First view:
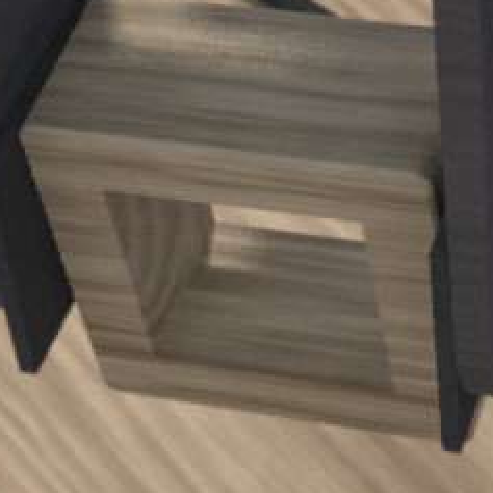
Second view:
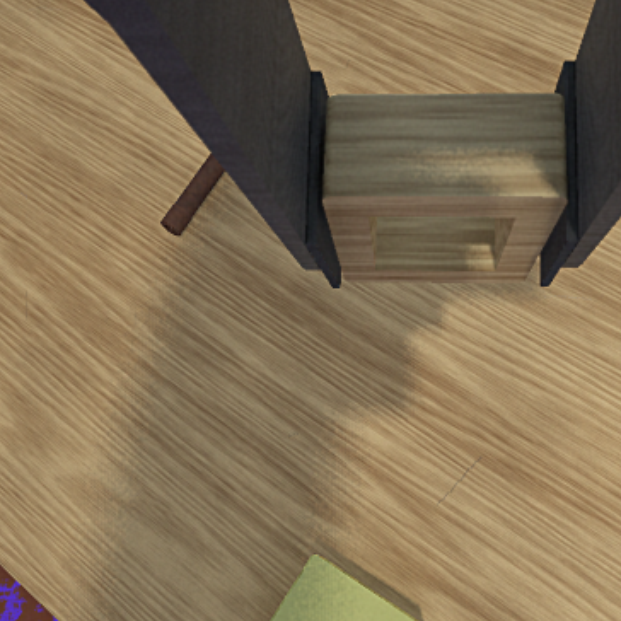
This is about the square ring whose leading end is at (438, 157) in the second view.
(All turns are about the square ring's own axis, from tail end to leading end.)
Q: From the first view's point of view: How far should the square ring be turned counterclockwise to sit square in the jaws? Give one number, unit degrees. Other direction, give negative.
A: -3
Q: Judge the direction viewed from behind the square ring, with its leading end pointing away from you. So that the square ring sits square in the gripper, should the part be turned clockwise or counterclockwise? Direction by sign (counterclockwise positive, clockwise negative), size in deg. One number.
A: 3
